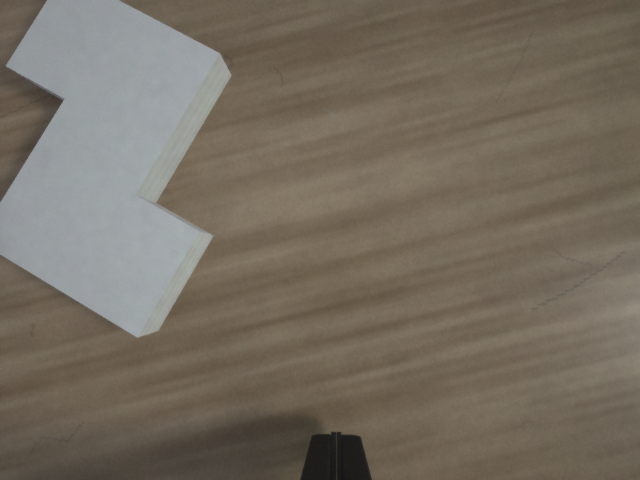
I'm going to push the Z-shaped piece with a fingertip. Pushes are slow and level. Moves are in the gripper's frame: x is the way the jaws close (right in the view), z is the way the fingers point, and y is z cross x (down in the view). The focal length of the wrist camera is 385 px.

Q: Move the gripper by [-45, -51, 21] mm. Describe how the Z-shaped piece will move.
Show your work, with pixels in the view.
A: The push goes from [336, 447] to [163, 224].
In the view, it goes mostly up.
The center of mass is at [112, 152].
The push's line passes through the center of mass.
Pushing up, through the center of mass, slides it with almost no turn.
Answer: It slides along with almost no turn.
